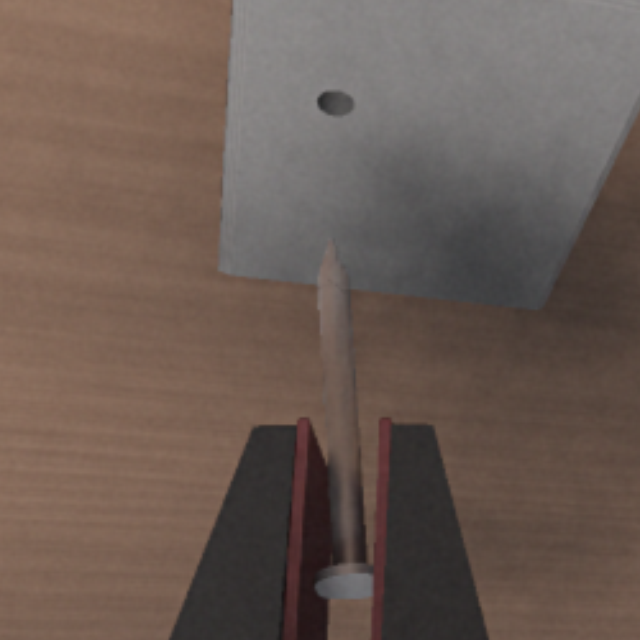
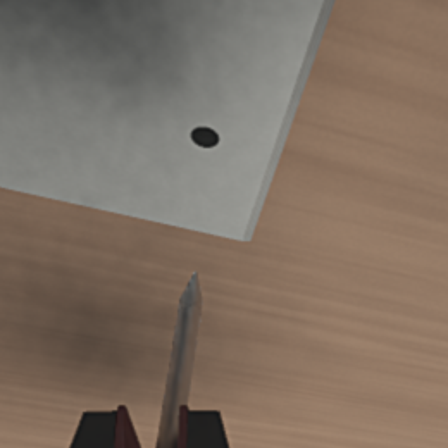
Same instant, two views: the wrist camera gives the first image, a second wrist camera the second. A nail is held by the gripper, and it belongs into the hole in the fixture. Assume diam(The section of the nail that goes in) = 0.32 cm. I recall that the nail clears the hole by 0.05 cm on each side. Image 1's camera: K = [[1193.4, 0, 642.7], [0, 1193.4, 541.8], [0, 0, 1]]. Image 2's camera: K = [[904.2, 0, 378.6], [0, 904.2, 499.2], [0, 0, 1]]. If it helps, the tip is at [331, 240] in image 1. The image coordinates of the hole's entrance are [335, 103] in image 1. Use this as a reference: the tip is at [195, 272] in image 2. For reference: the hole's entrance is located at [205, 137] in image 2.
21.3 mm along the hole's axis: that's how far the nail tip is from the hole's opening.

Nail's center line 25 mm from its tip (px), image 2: [171, 430]
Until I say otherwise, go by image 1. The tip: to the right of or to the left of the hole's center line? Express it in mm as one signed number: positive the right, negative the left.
-0.5
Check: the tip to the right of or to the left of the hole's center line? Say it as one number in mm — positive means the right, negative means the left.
-0.5
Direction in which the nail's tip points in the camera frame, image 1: [-0.14, -0.93, 0.35]
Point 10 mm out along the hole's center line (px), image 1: [335, 174]
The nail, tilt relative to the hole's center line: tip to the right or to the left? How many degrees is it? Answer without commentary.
Left, 2.9°
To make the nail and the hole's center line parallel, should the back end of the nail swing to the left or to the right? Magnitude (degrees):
Left, 2.9°
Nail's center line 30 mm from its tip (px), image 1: [346, 499]
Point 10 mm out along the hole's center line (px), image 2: [199, 191]
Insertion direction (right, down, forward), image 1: [-0.09, -0.93, 0.37]
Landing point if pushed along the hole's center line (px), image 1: [331, 81]
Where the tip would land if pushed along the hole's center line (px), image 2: [206, 154]
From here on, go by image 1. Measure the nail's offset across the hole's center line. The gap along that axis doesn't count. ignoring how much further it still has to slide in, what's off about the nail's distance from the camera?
it's too close
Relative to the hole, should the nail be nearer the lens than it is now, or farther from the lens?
Farther
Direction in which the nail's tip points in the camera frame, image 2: [0.05, -0.92, 0.40]
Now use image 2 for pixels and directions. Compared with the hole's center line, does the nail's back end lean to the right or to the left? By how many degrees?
Left, 2.9°
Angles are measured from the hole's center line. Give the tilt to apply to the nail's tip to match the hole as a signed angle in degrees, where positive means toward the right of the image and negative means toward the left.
-2.9°
